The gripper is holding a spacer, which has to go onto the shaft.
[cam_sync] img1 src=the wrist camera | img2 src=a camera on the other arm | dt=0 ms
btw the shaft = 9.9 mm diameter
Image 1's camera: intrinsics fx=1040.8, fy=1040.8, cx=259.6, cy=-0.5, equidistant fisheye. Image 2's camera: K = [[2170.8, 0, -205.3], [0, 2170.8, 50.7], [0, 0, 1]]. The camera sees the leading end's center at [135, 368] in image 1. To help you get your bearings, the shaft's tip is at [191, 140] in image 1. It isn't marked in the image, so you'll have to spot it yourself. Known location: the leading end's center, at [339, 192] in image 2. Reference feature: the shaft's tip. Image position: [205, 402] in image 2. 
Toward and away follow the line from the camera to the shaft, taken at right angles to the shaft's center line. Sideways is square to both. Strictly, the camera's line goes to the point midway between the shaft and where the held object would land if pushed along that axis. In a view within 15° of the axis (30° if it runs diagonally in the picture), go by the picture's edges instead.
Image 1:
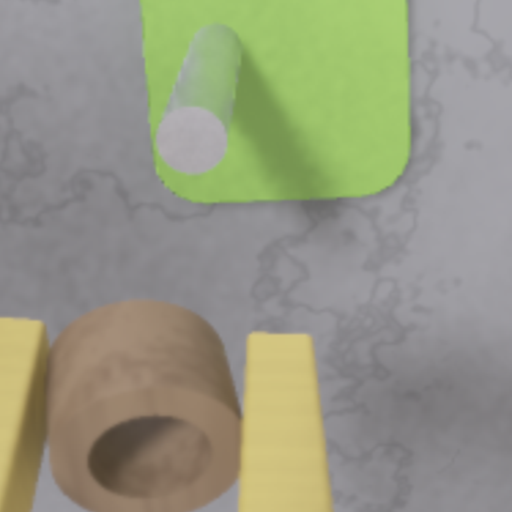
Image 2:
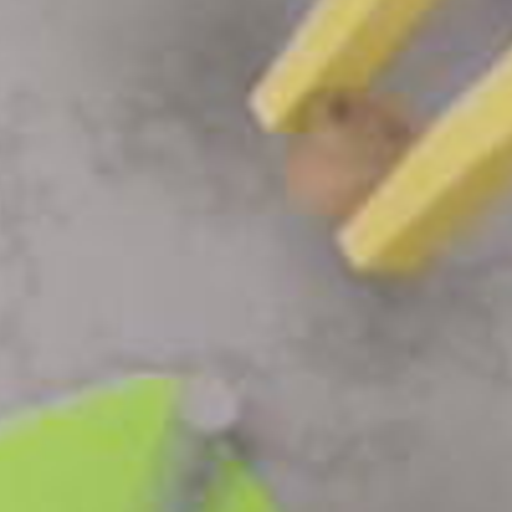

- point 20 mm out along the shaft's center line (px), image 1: [177, 192]
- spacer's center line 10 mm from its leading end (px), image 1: [147, 441]
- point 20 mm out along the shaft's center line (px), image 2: [238, 327]
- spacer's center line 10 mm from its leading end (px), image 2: [363, 132]
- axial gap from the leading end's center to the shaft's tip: 51 mm
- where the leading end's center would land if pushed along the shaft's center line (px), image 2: [245, 398]
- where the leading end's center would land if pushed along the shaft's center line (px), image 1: [183, 182]

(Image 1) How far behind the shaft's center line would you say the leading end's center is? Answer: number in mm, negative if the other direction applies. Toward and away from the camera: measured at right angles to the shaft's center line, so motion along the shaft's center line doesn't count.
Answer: 6

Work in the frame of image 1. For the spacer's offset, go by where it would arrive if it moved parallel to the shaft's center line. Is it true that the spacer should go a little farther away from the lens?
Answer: No

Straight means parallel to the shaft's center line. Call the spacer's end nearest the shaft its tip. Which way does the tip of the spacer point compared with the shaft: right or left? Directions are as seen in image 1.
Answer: Left

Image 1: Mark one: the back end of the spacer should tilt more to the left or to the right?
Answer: left

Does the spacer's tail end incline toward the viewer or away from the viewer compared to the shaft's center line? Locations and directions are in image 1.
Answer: away

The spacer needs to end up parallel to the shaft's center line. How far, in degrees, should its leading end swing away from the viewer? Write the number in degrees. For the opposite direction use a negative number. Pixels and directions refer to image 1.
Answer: 8

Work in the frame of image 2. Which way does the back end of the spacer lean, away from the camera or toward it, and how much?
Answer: Away from the camera, 17 degrees.

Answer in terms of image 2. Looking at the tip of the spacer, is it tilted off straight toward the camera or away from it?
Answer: Toward
